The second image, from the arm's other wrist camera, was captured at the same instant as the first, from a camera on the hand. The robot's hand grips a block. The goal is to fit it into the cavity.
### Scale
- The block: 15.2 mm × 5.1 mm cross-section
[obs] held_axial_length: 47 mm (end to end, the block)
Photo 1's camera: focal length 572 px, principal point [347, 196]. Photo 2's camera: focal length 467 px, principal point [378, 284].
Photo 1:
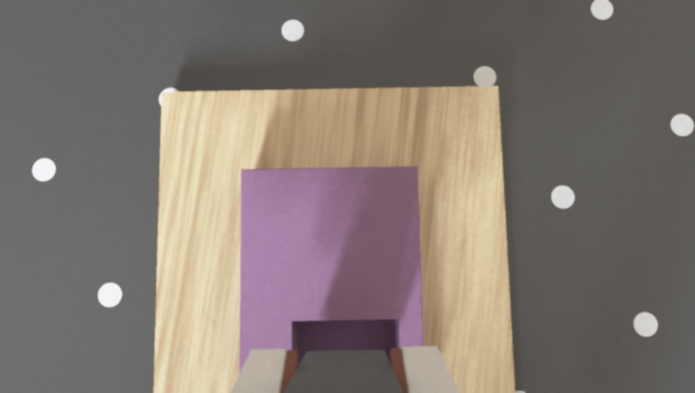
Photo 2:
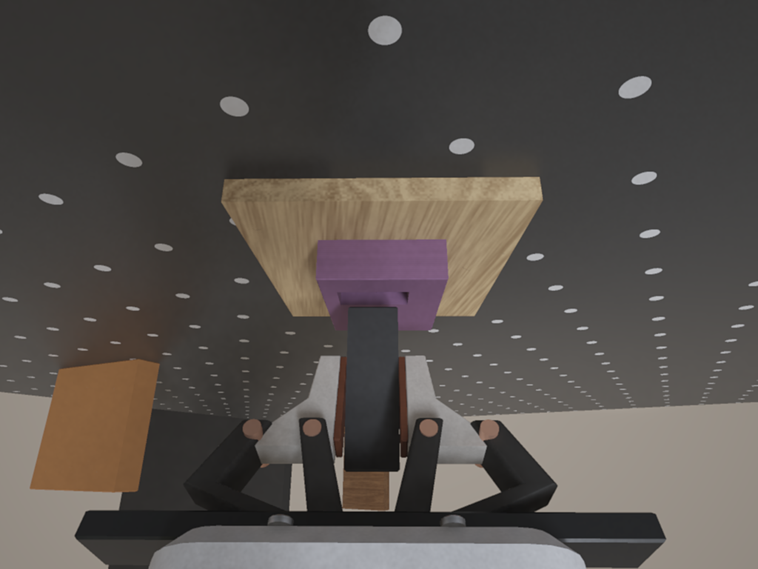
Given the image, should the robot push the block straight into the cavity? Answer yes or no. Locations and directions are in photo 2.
Yes. It's lined up and straight, so slide it straight in.
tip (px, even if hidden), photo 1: [345, 363]
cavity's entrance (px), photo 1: [345, 350]
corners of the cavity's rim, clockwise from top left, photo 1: [291, 321], [398, 319], [400, 379], [291, 381]
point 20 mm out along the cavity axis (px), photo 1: [344, 365]
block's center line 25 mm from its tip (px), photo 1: [344, 388]
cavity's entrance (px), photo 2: [373, 298]
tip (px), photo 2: [373, 308]
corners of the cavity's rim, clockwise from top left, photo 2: [336, 292], [409, 291], [407, 304], [340, 304]
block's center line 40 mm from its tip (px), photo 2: [372, 444]
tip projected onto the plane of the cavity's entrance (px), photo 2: [373, 296]
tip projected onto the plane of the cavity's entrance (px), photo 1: [345, 360]
